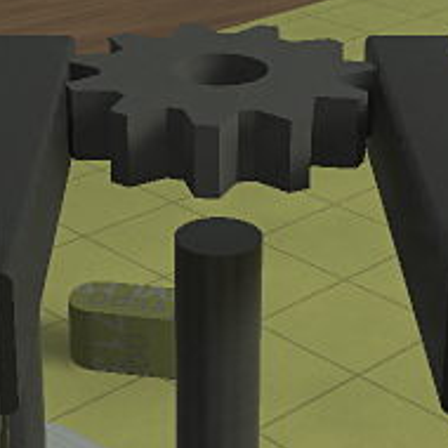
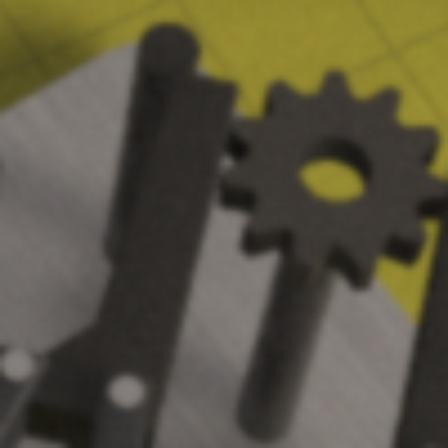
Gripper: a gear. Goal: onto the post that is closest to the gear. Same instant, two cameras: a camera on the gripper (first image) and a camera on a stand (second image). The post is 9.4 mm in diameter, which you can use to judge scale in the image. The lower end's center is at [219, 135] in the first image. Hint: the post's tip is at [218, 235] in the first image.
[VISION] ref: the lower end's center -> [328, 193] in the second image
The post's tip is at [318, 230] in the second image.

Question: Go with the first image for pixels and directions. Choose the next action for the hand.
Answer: It's lined up and straight, so guide it straight on.
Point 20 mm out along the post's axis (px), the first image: [219, 57]
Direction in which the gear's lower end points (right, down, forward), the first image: [0.00, 0.94, 0.35]
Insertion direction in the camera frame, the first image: [0.00, 0.94, 0.35]
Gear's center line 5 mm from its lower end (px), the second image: [333, 176]
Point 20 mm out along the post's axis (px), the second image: [337, 163]
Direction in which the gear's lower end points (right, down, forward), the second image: [0.00, 0.47, 0.88]
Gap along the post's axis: 1.14 cm
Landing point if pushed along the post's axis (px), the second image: [318, 230]
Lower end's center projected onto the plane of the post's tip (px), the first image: [218, 235]
